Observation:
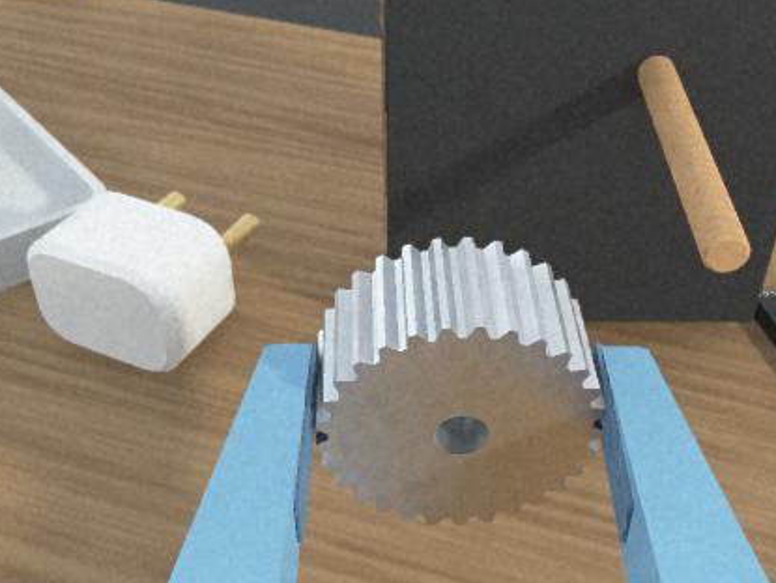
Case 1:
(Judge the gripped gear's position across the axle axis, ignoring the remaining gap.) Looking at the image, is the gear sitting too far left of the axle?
Yes

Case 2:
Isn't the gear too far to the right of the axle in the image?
No

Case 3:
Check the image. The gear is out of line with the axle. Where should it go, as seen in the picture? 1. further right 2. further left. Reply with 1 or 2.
1

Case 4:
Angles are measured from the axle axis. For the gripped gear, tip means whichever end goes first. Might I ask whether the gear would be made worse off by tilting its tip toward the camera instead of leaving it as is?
Yes

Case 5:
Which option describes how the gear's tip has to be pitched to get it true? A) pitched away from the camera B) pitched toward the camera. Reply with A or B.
A

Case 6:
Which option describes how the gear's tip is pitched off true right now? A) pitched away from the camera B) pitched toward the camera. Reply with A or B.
B

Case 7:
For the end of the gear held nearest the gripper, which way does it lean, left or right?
right

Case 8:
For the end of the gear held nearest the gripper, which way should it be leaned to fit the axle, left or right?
left
